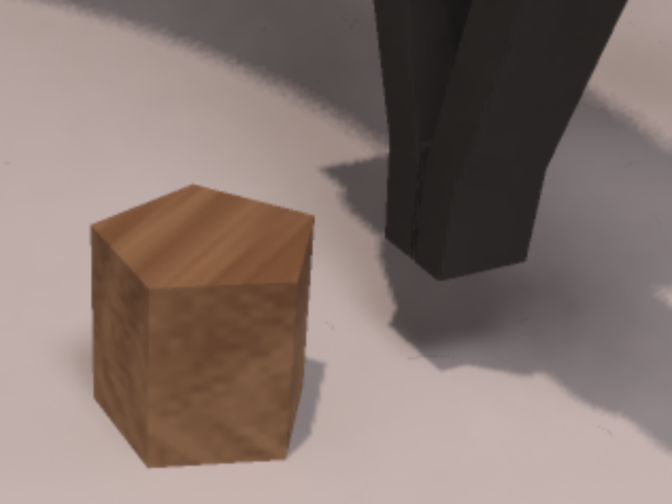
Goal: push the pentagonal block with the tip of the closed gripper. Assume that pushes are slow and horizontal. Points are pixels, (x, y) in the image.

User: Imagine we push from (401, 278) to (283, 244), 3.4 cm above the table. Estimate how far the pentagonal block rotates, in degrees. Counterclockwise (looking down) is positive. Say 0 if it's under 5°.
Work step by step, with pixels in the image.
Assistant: In the image, it goes mostly left.
The center of mass is at (206, 327). Projected to the push's height, it's at (208, 256).
The push's line passes above the center of mass.
Pushing left, above the center of mass, turns it counterclockwise.
Answer: 34
